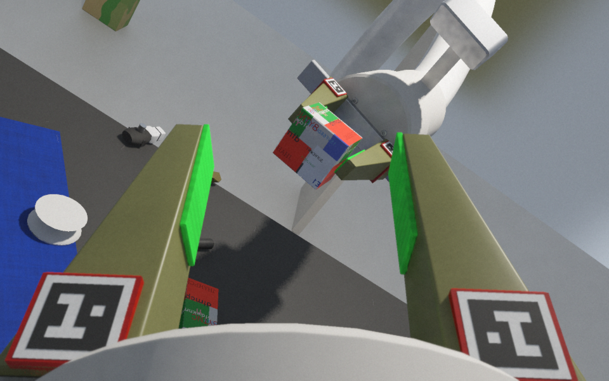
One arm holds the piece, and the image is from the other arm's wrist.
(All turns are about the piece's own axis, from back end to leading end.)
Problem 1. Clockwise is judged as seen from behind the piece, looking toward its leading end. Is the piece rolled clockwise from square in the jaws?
yes

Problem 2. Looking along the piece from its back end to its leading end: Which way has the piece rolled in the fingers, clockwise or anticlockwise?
clockwise
